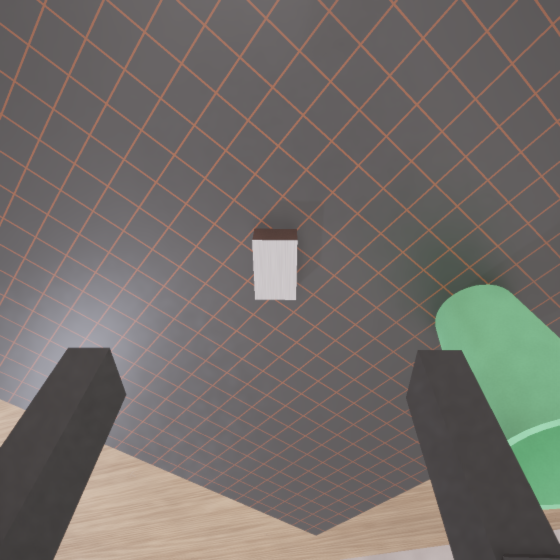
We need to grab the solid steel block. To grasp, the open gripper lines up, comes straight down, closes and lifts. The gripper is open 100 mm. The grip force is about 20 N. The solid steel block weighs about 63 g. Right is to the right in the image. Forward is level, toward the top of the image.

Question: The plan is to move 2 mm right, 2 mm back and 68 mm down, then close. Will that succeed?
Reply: Yes.
